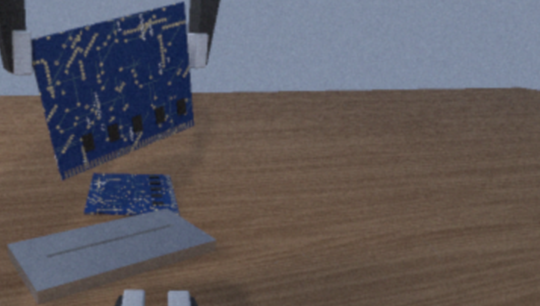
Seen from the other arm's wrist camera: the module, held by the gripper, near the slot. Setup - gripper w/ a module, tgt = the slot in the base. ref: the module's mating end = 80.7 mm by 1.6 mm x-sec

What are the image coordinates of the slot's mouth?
(115, 239)

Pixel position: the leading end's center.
(132, 150)

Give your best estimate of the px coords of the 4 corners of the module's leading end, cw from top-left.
(64, 178), (189, 126), (191, 127), (65, 179)

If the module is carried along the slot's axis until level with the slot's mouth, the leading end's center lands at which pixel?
(130, 250)

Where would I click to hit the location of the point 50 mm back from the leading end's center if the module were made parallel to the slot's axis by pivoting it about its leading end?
(135, 50)

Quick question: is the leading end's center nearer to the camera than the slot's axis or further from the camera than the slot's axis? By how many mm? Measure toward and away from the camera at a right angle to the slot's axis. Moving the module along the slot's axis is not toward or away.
nearer, 13 mm

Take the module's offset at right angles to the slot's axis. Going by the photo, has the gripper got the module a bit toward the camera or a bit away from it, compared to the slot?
A bit toward the camera, 13 mm.

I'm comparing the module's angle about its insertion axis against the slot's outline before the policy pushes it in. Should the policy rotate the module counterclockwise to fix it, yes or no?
No.

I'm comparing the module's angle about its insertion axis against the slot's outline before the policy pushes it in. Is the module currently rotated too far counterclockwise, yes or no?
Yes.

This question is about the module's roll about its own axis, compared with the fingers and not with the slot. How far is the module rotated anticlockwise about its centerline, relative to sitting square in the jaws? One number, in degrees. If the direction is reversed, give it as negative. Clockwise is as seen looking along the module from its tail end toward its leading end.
+0.5

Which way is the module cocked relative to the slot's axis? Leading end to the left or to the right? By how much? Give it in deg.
right, 9.4 degrees

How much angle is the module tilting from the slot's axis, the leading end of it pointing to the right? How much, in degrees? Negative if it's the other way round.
+9.4

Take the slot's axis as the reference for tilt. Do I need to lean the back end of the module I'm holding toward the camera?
No.

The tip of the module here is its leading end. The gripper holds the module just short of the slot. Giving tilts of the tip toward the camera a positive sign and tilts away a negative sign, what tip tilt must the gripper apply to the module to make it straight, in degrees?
+10.3°
